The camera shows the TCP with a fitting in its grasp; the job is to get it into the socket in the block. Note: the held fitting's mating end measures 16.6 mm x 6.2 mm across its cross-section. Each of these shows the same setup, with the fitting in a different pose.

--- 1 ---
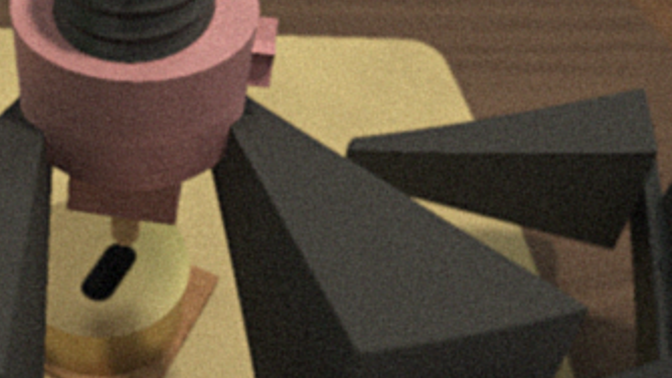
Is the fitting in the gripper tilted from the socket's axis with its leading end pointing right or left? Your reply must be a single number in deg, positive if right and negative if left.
0
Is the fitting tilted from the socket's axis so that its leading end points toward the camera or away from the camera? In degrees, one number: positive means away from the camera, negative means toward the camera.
0
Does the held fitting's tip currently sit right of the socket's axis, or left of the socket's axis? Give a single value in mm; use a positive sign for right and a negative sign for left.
+4.4
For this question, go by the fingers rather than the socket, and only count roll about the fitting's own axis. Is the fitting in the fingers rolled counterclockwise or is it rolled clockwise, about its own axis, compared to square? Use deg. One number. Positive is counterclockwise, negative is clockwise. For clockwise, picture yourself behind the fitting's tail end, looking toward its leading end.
-13
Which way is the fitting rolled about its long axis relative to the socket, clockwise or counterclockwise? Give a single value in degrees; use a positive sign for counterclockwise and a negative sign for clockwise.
+19
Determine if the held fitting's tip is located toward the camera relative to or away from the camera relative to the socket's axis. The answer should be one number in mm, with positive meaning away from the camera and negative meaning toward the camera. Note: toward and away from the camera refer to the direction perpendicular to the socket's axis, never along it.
-2.5
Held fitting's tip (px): [129, 221]

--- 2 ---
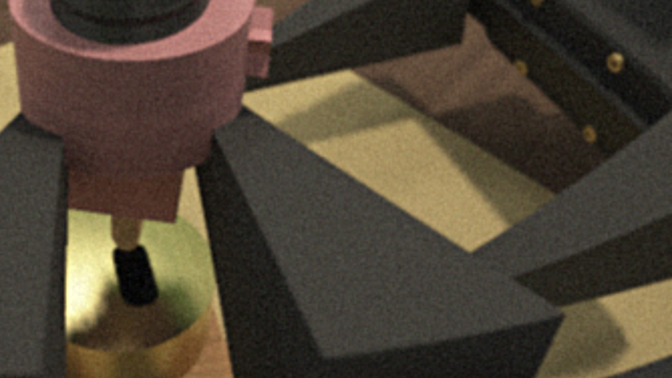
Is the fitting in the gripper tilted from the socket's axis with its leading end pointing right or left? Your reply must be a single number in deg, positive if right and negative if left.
0
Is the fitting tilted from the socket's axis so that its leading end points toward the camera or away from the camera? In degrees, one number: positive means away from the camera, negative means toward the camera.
0
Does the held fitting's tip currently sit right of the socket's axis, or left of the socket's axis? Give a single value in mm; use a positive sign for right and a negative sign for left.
-1.1
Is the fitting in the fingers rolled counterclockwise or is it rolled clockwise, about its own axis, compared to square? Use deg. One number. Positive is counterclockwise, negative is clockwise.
-13
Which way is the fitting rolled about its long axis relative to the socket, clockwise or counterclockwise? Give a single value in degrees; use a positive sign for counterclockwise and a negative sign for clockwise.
-22
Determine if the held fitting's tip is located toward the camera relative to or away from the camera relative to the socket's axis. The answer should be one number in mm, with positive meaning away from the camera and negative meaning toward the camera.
+3.9
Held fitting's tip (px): [130, 226]

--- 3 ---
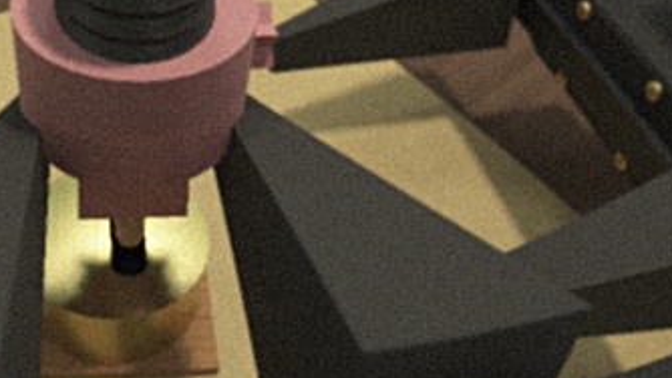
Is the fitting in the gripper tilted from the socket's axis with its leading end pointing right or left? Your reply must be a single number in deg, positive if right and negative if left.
0
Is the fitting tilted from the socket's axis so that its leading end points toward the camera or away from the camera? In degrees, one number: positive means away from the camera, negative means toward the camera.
0
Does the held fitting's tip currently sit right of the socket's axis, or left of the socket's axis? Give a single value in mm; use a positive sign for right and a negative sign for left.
0.0
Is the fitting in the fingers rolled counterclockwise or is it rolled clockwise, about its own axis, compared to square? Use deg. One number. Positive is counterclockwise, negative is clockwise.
0
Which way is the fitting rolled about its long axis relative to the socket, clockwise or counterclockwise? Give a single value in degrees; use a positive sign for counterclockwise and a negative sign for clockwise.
0
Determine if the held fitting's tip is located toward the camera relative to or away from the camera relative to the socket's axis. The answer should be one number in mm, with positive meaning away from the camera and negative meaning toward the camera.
0.0
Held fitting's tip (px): [128, 221]

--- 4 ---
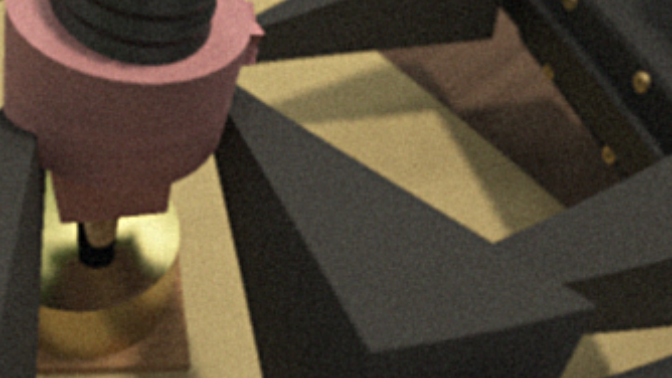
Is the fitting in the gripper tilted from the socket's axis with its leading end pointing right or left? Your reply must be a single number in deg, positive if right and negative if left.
-6
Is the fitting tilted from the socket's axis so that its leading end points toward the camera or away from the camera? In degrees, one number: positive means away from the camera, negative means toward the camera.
0
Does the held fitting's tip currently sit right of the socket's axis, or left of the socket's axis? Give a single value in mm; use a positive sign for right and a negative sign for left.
-0.1
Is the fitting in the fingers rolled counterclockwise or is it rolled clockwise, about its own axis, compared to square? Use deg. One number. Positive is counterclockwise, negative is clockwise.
+11
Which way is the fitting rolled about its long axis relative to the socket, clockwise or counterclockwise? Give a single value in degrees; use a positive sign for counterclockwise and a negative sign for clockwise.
+11
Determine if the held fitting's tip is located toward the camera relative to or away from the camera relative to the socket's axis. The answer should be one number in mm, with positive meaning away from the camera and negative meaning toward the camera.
+0.2
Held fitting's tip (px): [95, 222]

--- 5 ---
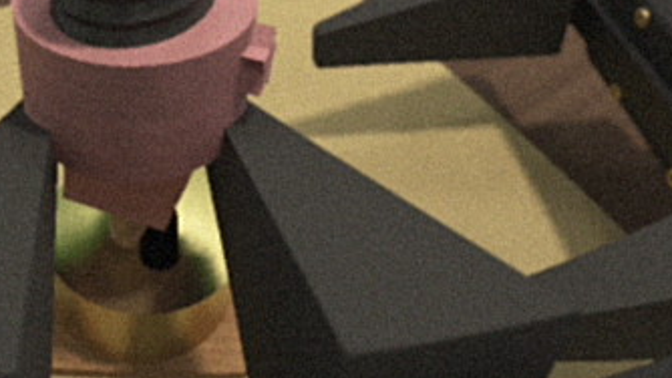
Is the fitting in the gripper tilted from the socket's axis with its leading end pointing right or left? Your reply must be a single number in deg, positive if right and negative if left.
+1
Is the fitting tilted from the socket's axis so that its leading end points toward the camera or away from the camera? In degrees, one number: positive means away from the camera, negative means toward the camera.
-3
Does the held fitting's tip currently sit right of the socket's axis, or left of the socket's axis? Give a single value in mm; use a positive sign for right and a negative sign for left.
-5.3
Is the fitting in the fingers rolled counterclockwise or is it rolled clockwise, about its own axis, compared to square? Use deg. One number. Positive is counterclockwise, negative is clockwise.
-26
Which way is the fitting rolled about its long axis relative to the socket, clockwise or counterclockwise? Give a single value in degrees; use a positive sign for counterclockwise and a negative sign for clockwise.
-21
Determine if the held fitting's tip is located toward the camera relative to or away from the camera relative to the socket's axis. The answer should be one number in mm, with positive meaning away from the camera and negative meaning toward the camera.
+1.9
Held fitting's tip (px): [135, 225]
